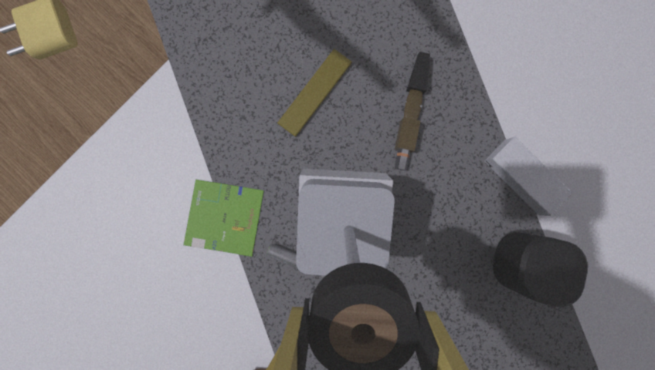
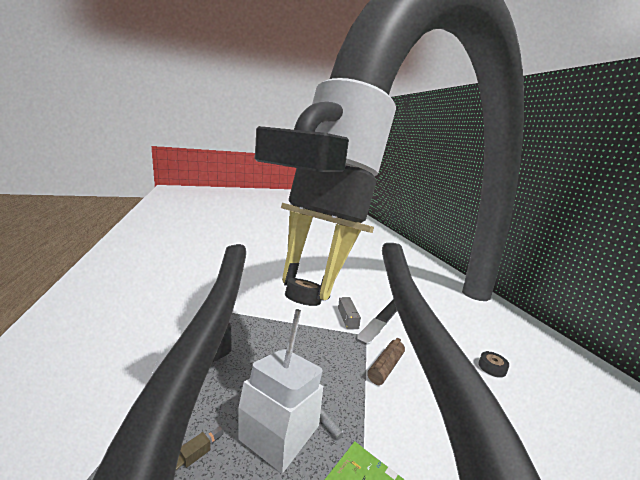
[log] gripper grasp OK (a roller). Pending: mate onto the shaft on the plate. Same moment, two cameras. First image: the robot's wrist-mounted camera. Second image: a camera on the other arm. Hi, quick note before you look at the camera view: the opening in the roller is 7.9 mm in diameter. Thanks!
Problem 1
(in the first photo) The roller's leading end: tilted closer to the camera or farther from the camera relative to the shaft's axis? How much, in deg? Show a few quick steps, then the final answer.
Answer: Leading end at (360, 306)
10 mm back along its center line: (362, 324)
If it were straight, that would be at (362, 323)
The difference has a component of 1.2 px farther from the camera
At about 2.69 px/mm, that's 1.2 / 2.69 = 0.4 mm
Its back end leans asin(0.4 / 10) = 2° that way, so its leading end points closer to the camera
Answer: closer, 2°
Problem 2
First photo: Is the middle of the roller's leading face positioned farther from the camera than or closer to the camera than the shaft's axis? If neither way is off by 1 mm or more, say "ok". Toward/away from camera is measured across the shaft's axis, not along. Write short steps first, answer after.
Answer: The first photo: leading end at (360, 306), shaft at (355, 279)
The second photo: leading end at (302, 299), shaft at (298, 310)
Let g be the gap along the axis, d the offset away from the first photo's camera, and s the offset to the right in the first photo
s ≈ 0.2 mm
In the first photo it looks 9.6 mm out along the axis: 0.46 g + 0.89 d = 9.6
In the second photo it looks 10.8 mm out along the axis: 0.94 g + 0.32 d + 0.11 s = 10.8
Solving: g = 9.5 mm, d = 5.9 mm
Answer: farther
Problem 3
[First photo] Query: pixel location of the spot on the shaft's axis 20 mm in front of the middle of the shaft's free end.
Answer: (359, 307)
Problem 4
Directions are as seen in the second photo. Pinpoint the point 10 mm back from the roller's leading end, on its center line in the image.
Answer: (305, 289)
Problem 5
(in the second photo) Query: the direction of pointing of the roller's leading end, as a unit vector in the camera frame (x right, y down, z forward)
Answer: [-0.26, 0.96, 0.08]
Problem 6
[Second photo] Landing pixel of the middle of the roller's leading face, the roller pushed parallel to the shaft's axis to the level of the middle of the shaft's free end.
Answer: (300, 308)
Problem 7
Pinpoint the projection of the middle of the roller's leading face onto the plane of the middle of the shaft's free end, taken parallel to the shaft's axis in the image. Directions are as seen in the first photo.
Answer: (358, 293)
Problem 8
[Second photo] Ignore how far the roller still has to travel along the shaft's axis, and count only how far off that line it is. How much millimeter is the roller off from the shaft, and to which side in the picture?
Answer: 1.7 mm to the right
